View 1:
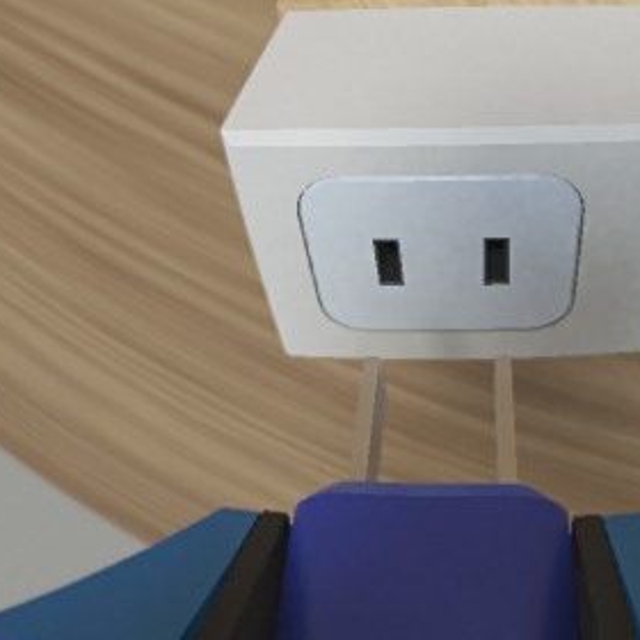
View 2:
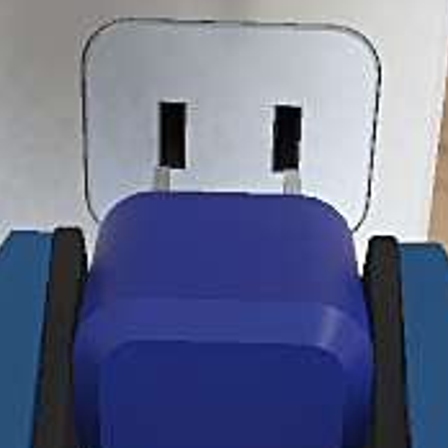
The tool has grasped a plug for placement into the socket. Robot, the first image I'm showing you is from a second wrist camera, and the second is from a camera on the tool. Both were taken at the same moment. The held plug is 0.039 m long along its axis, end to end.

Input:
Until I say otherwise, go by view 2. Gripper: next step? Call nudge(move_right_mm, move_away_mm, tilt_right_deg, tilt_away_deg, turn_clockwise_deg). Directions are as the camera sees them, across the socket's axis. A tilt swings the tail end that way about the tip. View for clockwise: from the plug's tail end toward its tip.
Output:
nudge(0.1, 0.0, 0, 0, 0)
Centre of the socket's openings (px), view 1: (442, 263)
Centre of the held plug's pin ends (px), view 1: (439, 373)
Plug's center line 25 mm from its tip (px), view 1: (431, 610)
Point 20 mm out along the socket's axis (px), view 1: (436, 405)
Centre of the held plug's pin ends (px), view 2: (226, 196)
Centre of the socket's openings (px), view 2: (229, 137)
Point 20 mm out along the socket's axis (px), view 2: (227, 212)
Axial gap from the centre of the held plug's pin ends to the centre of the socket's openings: 16.1 mm
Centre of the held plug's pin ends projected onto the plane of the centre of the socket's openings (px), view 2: (228, 137)
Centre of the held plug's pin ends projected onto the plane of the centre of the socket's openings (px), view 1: (443, 262)

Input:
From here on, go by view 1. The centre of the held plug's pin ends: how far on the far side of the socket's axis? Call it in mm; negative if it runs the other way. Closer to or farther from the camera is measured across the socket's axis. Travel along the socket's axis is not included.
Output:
0.0
